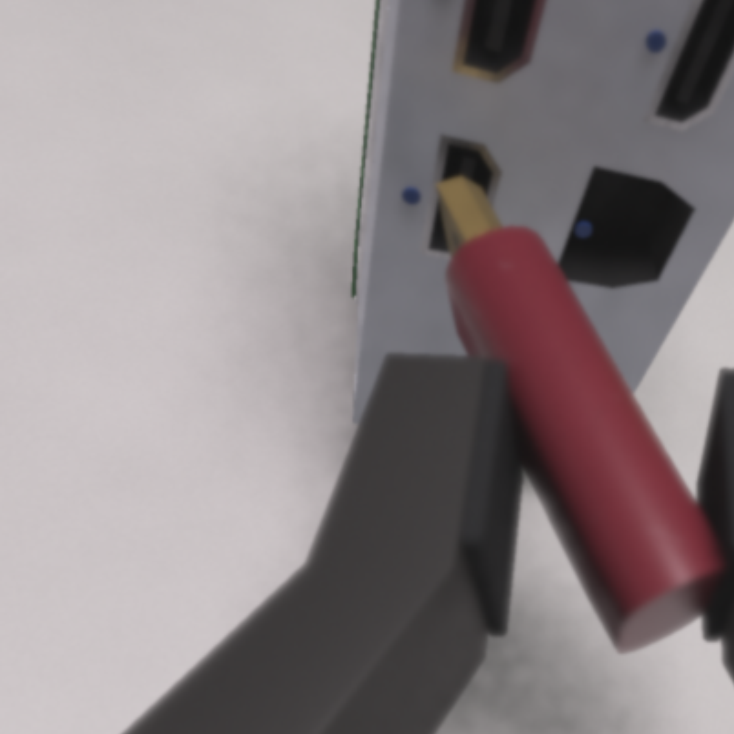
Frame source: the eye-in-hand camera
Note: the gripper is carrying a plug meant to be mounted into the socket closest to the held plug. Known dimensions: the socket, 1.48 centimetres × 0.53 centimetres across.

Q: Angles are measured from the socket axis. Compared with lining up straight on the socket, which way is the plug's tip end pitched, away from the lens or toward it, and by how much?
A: Toward the lens, 3°

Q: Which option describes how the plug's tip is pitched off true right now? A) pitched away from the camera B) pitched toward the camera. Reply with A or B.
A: B

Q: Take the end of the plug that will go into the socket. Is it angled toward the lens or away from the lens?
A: Toward the lens

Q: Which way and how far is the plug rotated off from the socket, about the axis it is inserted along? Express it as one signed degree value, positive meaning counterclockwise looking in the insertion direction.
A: +18°

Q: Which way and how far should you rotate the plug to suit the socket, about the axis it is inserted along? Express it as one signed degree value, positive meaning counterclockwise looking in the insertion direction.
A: -18°

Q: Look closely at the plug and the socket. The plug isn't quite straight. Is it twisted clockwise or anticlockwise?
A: anticlockwise

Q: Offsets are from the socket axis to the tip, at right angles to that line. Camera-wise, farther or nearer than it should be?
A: Nearer

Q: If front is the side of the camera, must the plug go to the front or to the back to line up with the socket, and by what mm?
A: To the back, 2.1 mm.

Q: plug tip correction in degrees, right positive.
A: 19
